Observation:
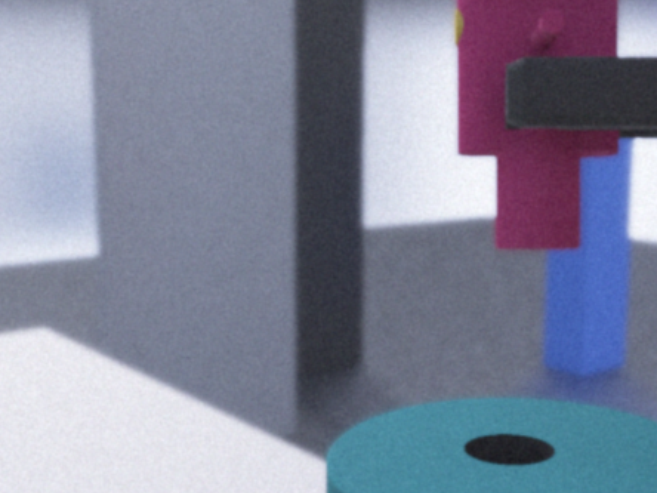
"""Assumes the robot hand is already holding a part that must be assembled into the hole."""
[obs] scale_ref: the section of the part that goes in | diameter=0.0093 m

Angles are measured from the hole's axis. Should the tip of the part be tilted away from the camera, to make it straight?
Yes

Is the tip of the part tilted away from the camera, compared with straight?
No

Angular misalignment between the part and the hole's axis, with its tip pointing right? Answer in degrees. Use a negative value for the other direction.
+1
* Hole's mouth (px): [509, 449]
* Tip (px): [537, 249]
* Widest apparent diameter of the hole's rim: 92 px
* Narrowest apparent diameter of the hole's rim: 31 px
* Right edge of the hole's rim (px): [555, 451]
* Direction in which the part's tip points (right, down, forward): [0.00, 1.00, -0.02]
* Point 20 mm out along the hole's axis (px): [512, 275]
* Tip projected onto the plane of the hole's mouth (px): [532, 451]
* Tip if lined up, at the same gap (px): [513, 247]
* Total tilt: 11 deg
